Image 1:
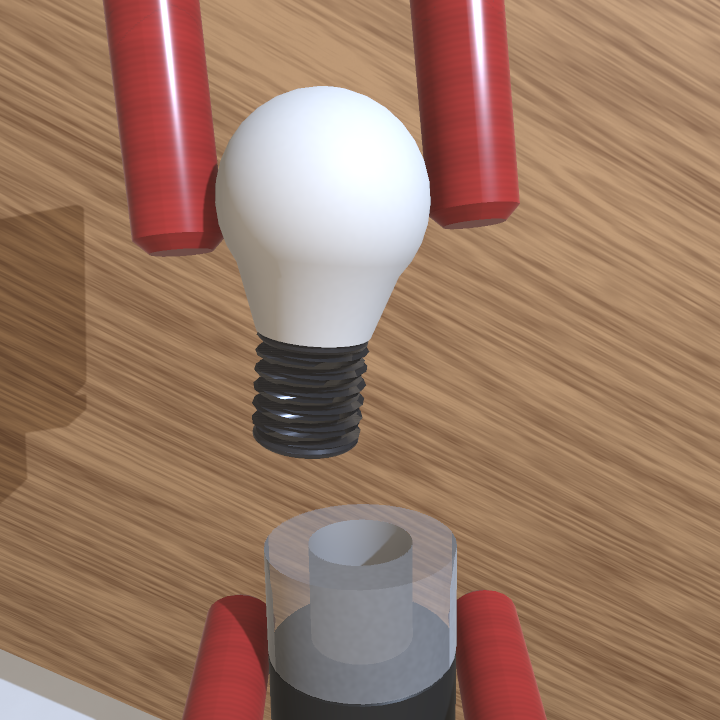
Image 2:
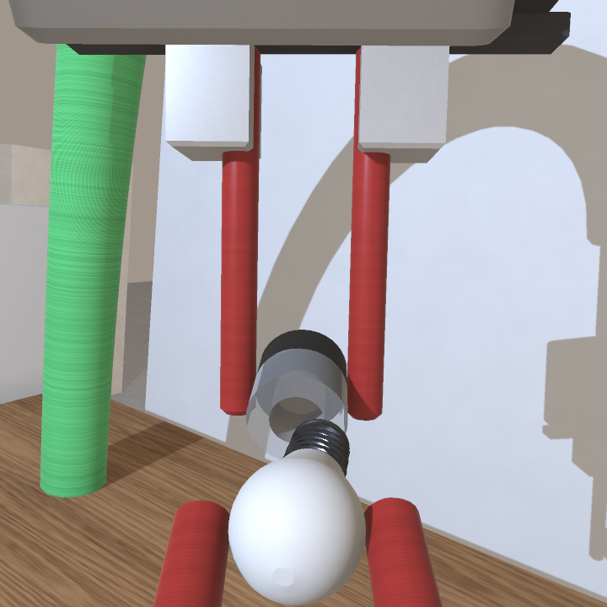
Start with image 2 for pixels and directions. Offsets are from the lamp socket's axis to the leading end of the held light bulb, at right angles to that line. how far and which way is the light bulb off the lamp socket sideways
5 mm right

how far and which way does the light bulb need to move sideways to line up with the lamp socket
5 mm left

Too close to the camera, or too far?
Too close.

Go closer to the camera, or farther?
Farther.

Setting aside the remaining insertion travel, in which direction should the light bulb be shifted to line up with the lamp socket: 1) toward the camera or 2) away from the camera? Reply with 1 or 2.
2

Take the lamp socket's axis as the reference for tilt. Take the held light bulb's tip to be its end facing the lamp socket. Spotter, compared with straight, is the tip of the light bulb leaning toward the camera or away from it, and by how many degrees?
Away from the camera, 7°

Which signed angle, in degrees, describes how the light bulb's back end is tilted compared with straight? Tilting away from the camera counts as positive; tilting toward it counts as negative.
-7°

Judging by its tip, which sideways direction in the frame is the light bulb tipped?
Right
